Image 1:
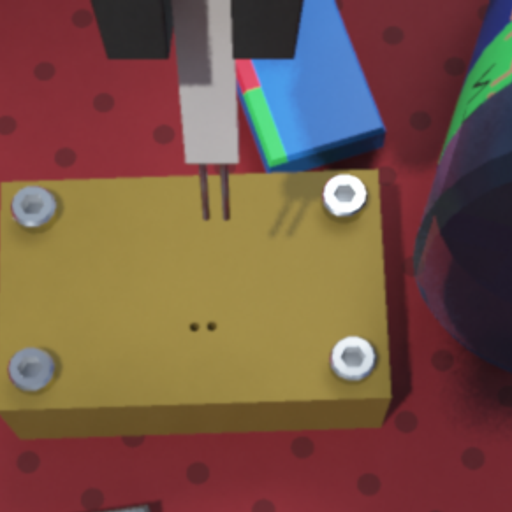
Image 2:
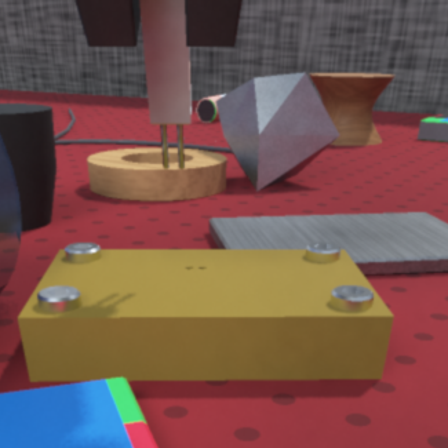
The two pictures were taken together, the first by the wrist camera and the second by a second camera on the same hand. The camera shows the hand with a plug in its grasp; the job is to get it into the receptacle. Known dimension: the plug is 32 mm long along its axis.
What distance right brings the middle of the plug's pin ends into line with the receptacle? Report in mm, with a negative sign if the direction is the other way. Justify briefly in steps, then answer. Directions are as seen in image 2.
Tip at [174, 167], receptacle at [195, 267]
Gap along the axis ≈ 17.3 mm
Pushed straight in, it lands at [177, 275]
Its miss has a component of 18.6 px left
Scale that way ≈ 5.46 px/mm
Offset = 18.6 / 5.46 = 3.4 mm
Answer: 3.4

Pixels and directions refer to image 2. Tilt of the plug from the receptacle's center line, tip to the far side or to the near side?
Far side

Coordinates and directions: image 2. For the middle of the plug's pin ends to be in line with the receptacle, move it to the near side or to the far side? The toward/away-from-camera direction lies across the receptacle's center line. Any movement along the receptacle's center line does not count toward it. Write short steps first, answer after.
Image 2: tip at [174, 167], receptacle at [195, 267]
Image 1: tip at [216, 218], receptacle at [203, 326]
Let g be the gap along the axis, d the offset away from image 2's camera, and s the offset to the right in image 2
s ≈ -3.4 mm
In image 2 it looks 15.3 mm out along the axis: 0.96 g + 0.28 d = 15.3
In image 1 it looks 12.3 mm out along the axis: 0.51 g - 0.85 d + 0.11 s = 12.3
Solving: g = 17.3 mm, d = -4.6 mm
Answer: Far side

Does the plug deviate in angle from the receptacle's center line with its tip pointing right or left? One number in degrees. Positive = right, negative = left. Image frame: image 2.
1
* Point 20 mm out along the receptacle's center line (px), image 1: [188, 237]
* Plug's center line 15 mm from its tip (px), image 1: [208, 84]
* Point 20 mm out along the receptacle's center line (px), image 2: [194, 143]
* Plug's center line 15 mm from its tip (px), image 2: [167, 62]
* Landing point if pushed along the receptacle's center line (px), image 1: [225, 297]

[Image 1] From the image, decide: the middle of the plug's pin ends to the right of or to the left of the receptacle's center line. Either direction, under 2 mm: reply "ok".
Right

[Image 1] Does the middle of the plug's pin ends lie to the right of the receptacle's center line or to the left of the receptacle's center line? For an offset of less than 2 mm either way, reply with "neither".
Right

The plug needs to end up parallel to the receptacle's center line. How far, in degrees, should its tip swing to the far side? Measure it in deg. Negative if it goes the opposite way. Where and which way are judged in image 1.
22
